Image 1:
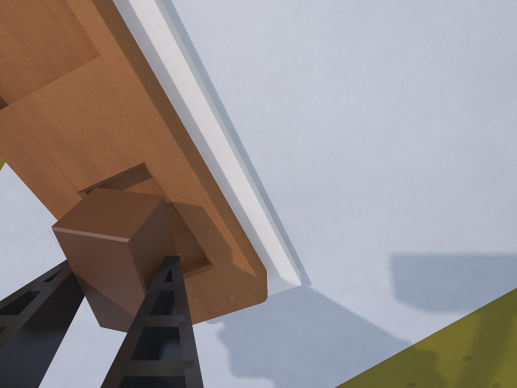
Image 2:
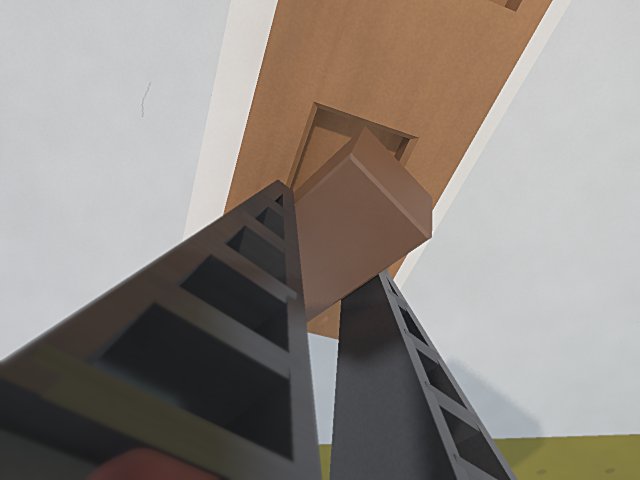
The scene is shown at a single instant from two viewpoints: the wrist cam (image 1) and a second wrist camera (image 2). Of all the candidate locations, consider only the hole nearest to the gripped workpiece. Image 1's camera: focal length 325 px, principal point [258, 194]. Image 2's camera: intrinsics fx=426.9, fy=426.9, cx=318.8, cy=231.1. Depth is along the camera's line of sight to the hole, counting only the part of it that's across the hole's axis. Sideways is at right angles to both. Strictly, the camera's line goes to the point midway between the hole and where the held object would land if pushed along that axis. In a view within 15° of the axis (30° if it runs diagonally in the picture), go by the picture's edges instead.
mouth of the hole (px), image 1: [150, 232]
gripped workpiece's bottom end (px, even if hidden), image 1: [145, 243]
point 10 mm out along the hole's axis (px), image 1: [142, 249]
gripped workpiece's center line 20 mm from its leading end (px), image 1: [113, 288]
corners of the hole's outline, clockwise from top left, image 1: [82, 194], [143, 167], [210, 266], [156, 285]
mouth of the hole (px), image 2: [332, 204]
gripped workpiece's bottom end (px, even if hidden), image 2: [333, 216]
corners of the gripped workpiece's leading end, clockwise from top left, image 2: [251, 234], [365, 128], [428, 196], [307, 286]
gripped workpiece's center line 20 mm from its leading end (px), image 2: [315, 256]
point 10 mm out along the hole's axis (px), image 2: [333, 223]
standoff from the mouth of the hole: 7 mm
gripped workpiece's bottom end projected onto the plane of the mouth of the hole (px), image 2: [332, 204]
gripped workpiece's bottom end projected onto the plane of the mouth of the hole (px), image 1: [151, 233]

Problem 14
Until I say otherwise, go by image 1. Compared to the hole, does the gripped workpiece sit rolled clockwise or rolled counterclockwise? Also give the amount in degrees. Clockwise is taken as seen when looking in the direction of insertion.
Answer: clockwise, 24.1°

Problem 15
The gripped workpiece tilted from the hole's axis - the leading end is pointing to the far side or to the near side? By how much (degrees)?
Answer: near side, 11.5°

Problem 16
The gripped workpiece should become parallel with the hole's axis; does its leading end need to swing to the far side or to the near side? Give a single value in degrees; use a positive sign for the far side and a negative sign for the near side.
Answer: 11.5

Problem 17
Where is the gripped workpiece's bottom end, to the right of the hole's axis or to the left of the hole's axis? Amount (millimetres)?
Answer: 0 mm

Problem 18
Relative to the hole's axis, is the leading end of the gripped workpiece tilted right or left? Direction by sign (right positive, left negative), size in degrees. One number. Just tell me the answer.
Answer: 8.1

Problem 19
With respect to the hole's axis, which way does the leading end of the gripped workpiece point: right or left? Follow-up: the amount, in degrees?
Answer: right, 8.1°
